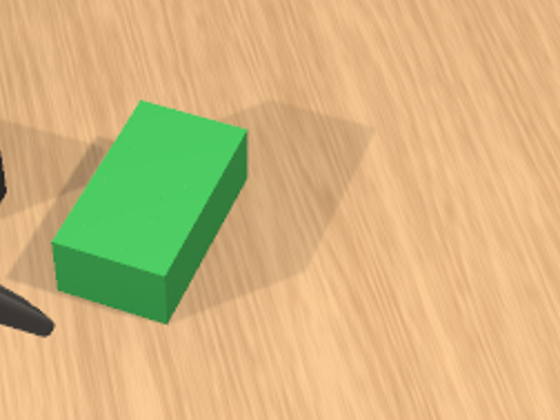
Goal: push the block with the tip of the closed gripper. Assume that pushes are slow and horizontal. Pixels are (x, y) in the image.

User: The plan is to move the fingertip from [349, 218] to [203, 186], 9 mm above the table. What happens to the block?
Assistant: It slides, and turns counterclockwise by about 20° (seen from above).

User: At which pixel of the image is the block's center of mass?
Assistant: [153, 209]
